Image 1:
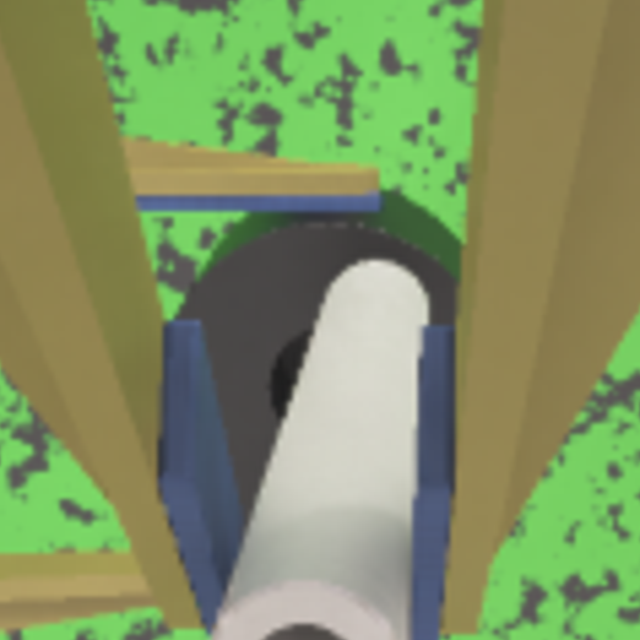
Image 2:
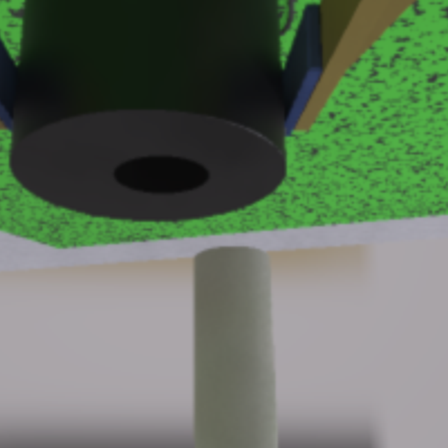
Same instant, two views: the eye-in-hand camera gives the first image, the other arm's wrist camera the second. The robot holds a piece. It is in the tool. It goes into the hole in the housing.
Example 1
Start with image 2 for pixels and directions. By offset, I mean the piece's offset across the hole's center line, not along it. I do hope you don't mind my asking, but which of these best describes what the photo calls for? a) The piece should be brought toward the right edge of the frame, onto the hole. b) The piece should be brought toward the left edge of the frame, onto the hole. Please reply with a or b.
b
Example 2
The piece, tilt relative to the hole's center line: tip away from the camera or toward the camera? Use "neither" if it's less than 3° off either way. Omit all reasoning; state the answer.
neither
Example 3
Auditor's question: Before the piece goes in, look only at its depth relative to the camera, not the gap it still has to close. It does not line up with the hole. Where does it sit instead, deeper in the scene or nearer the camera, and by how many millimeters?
Deeper in the scene, 6.6 mm
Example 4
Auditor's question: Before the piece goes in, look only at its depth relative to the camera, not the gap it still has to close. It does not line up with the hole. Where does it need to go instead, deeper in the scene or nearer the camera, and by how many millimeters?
Nearer the camera, 6.6 mm
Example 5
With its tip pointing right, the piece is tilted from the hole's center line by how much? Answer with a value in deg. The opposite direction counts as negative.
0
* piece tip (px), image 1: (376, 315)
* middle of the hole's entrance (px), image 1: (331, 389)
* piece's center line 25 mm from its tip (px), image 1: (368, 357)
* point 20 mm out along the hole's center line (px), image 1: (325, 425)
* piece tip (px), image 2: (231, 258)
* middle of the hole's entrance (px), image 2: (161, 175)
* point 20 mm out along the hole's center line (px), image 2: (160, 284)
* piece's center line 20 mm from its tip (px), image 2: (234, 371)
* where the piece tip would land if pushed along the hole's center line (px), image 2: (230, 189)
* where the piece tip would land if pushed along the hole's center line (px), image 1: (378, 296)
